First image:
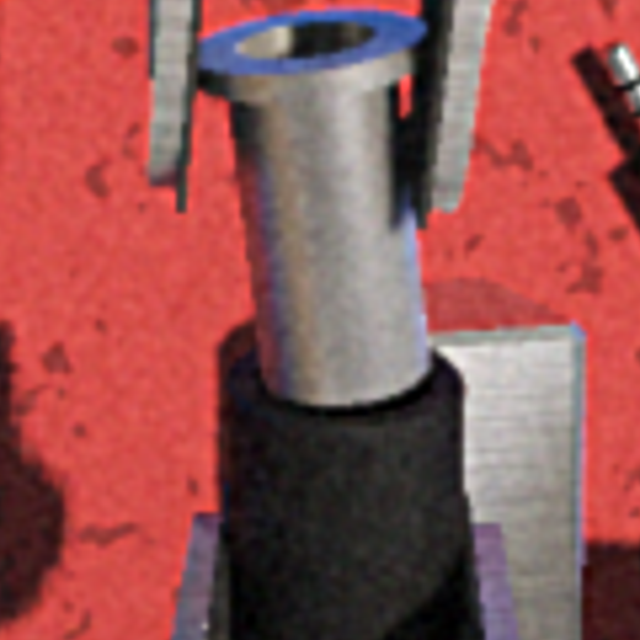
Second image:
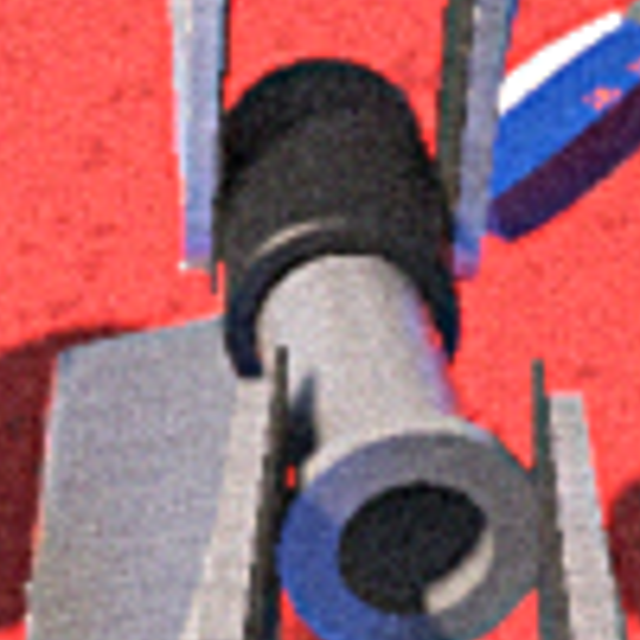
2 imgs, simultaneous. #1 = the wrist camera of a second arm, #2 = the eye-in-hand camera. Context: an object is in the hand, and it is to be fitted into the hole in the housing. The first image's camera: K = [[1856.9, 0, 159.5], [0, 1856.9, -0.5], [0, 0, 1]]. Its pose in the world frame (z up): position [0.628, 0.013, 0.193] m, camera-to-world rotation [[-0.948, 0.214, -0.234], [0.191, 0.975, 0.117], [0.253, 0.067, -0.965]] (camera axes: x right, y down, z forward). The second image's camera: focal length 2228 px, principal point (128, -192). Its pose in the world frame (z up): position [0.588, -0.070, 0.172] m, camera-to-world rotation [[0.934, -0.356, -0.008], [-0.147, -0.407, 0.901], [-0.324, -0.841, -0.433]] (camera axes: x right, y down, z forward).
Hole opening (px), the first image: (345, 375)
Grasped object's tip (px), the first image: (345, 366)
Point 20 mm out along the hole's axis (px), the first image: (345, 119)
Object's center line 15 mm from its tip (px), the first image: (322, 176)
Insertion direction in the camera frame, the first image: [0.02, 0.97, 0.24]
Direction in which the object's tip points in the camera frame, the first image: [0.13, 0.96, 0.23]
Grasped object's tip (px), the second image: (343, 331)
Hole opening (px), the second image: (343, 328)
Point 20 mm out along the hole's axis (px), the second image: (362, 494)
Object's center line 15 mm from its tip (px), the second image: (382, 451)
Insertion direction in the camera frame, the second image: [0.03, -0.31, 0.95]
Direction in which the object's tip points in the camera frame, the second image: [-0.08, -0.31, 0.95]
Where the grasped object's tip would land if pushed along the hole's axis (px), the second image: (343, 324)
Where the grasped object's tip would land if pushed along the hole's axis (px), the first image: (345, 377)
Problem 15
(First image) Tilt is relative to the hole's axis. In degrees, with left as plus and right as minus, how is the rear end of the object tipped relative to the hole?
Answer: +6°
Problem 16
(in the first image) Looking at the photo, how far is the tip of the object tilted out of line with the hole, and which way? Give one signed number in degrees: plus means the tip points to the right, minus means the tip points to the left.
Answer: 6°
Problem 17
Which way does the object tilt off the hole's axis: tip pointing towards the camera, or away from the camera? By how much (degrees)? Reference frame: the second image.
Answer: 1 degree towards
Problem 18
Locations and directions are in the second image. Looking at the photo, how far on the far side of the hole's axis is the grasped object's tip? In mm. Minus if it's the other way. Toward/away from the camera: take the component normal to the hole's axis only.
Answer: -0.3
